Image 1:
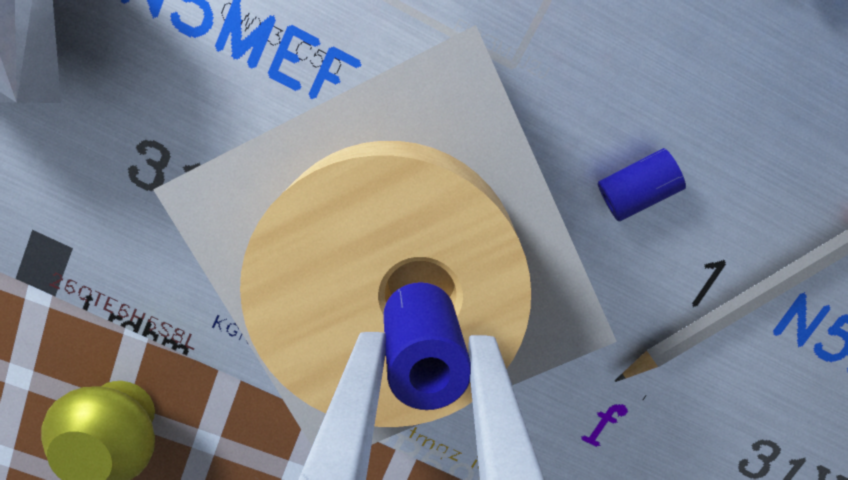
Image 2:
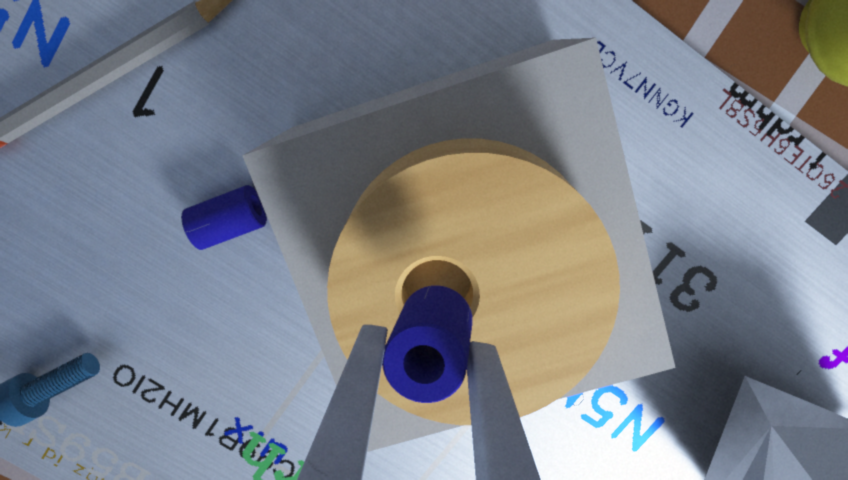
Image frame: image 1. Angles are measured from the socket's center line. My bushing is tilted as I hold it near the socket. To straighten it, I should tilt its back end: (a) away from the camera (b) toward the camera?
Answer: b
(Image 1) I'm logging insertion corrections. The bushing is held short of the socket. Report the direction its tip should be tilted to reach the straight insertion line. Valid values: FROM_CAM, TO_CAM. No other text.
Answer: FROM_CAM
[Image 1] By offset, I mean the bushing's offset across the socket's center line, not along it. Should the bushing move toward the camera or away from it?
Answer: away
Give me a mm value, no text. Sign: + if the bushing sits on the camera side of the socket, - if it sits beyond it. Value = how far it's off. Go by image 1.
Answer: 1
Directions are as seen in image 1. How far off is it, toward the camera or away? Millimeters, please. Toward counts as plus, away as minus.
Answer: +1 mm
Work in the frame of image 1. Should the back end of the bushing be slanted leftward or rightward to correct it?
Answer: It should be slanted leftward.
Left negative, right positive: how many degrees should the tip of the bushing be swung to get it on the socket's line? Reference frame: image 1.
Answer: 6°
